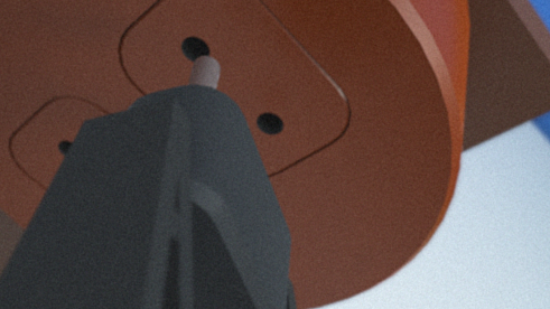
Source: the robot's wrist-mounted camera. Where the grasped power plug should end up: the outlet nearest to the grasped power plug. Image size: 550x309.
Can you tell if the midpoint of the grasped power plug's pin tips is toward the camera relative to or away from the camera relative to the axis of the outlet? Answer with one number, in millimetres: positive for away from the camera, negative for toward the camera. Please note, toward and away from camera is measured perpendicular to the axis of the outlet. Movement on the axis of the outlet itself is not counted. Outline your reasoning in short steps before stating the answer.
Tip at [227, 115], outlet at [234, 88]
Gap along the axis ≈ 9.1 mm
Pushed straight in, it lands at [240, 83]
Its miss has a component of 6.8 px toward the camera
Scale that way ≈ 4.5 px/mm
Offset = 6.8 / 4.5 = 1.5 mm
So: -1.5
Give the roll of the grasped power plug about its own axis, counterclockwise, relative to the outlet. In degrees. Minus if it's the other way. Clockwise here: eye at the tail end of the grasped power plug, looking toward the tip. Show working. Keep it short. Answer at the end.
Across its tip, its midline runs from [215, 118] to [239, 113]
Matched to the outlet, that would run from [218, 122] to [236, 108]
So it's rolled about 25° clockwise
So: -25
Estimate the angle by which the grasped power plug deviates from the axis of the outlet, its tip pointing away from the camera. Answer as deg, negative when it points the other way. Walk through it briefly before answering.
If it were straight, the grasped power plug would be seen about 41° from end-on
It's seen about 35° from end-on
Its tail end leans 41 - 35 = 6° toward the camera, so its tip points away from the camera
So: 6
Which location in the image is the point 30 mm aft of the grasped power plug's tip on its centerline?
[202, 239]
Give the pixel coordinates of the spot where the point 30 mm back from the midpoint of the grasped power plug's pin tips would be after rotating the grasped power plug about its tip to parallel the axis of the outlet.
[174, 247]
